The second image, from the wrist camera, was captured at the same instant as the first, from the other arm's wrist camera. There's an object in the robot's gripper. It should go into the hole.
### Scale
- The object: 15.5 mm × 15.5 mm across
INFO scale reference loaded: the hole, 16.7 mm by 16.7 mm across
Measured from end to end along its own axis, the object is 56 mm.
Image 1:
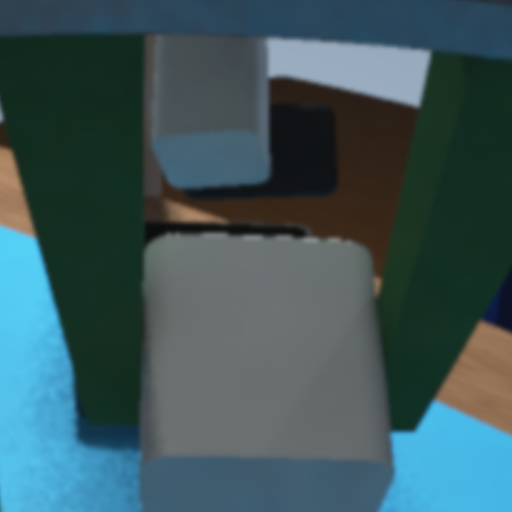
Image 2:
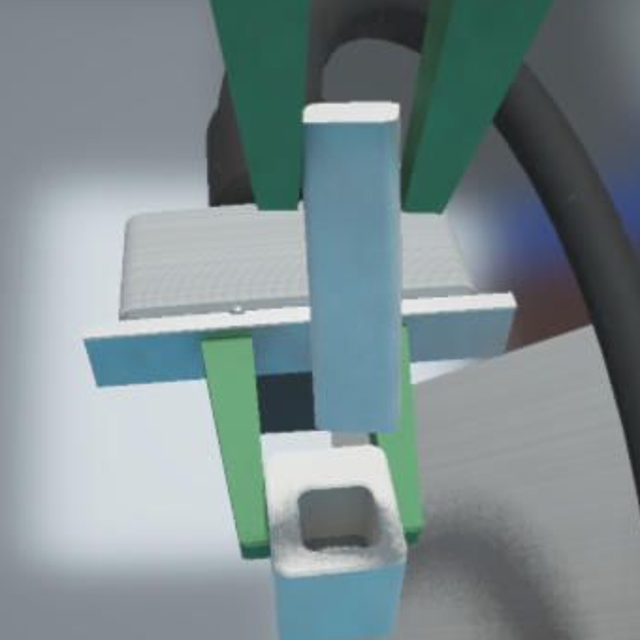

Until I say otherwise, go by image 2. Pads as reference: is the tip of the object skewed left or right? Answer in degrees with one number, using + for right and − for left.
5
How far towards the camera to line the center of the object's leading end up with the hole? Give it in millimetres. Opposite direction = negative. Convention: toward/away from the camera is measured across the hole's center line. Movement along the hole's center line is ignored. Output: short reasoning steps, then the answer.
Image 2: tip at (359, 409), hole at (339, 515)
Image 1: tip at (211, 160), hole at (240, 327)
Let g be the gap along the axis, d the offset away from image 2's camera, and s the offset to the right in image 2
s ≈ 2.9 mm
In image 2 it looks 20.1 mm out along the axis: 0.61 g + 0.79 d - 0.01 s = 20.1
In image 1 it looks 25.2 mm out along the axis: 0.82 g + 0.57 d - 0.05 s = 25.2
Solving: g = 28.5 mm, d = 3.5 mm
Answer: 3.5
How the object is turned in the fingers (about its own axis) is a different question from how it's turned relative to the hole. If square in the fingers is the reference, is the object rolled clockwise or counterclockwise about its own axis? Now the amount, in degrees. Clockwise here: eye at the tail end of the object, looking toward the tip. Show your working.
Across its tip, its midline runs from (318, 408) to (400, 410)
Square in the fingers, that would run from (318, 412) to (399, 407)
So it's rolled about 10° clockwise
Answer: 10° clockwise
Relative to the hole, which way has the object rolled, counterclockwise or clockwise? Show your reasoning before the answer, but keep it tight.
Across its tip, its midline runs from (318, 408) to (400, 410)
Matched to the hole, that would run from (318, 413) to (399, 405)
So it's rolled about 14° clockwise
Answer: clockwise
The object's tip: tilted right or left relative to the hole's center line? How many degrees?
4° right
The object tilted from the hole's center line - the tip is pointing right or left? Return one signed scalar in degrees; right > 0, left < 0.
4
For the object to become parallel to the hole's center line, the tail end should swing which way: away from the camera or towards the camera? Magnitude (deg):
13° towards
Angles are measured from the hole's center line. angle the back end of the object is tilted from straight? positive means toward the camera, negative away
-13°
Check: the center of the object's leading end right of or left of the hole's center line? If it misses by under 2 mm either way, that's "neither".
right
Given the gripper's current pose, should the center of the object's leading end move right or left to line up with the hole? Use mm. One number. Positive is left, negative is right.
2.9
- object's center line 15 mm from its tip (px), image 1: (213, 79)
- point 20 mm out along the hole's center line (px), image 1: (236, 216)
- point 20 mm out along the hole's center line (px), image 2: (341, 453)
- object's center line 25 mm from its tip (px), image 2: (356, 288)
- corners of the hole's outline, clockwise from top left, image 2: (295, 489), (371, 482), (384, 543), (303, 551)
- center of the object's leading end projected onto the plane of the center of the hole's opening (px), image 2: (353, 502)
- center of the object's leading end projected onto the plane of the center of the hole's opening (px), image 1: (215, 313)
